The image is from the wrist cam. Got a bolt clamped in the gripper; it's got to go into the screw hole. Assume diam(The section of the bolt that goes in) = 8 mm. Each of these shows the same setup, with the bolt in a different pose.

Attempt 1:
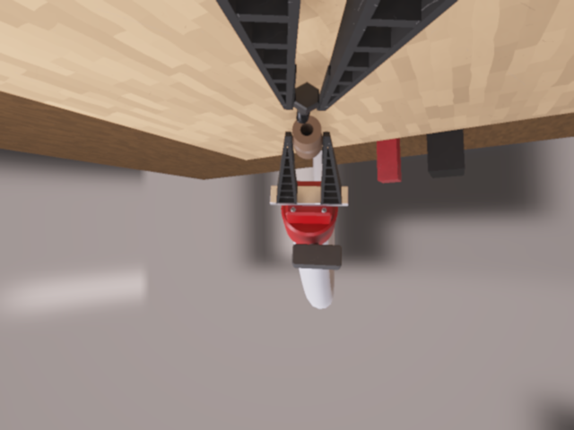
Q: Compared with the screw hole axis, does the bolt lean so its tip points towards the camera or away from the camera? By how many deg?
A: 3° away

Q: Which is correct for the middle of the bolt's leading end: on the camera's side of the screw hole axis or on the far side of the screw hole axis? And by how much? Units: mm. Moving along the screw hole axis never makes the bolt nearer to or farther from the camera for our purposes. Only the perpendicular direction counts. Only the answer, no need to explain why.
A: 0.3 mm to the far side
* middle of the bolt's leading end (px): (302, 117)
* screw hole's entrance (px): (306, 129)
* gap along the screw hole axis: 23.6 mm

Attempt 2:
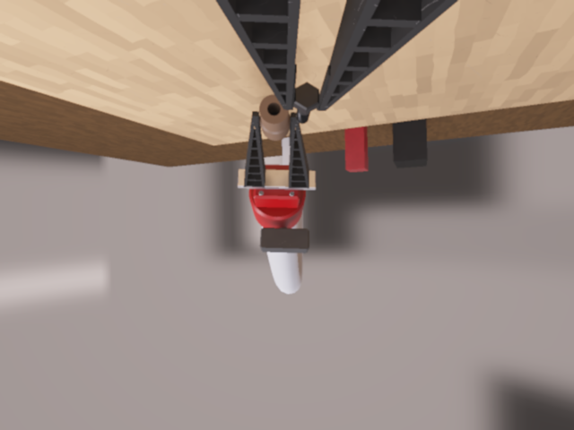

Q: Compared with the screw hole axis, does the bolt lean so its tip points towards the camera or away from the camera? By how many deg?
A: 0°

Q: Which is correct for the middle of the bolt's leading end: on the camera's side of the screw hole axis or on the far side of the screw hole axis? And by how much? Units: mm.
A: 12.0 mm to the camera's side
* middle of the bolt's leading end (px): (302, 117)
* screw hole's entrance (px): (273, 109)
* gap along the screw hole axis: 22.6 mm
